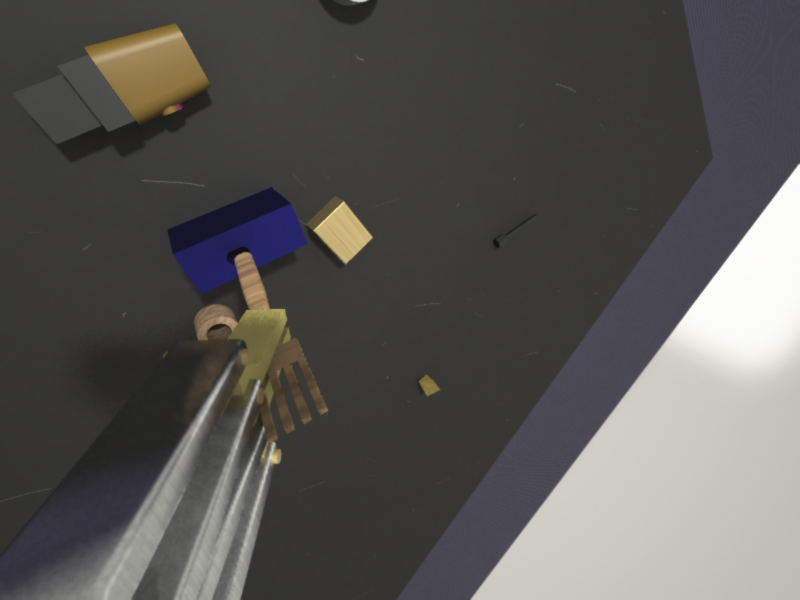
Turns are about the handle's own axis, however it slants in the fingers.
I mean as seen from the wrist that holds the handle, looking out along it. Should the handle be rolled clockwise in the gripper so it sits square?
yes
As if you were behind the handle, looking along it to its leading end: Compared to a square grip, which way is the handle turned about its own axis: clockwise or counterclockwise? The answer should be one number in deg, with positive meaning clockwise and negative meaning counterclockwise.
-13
